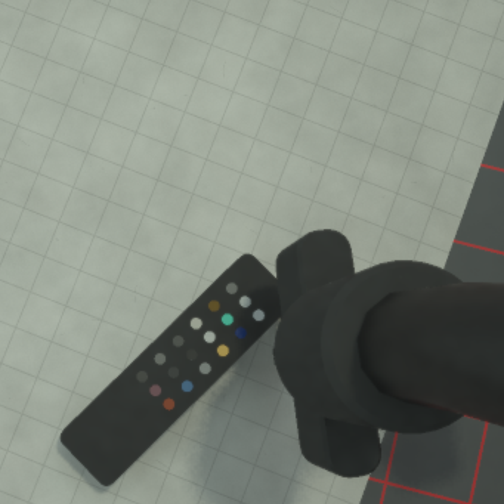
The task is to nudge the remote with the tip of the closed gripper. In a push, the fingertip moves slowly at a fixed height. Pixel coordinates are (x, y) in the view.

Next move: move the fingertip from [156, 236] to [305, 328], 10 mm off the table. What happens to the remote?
It slides, and turns clockwise by about 35° (seen from above).
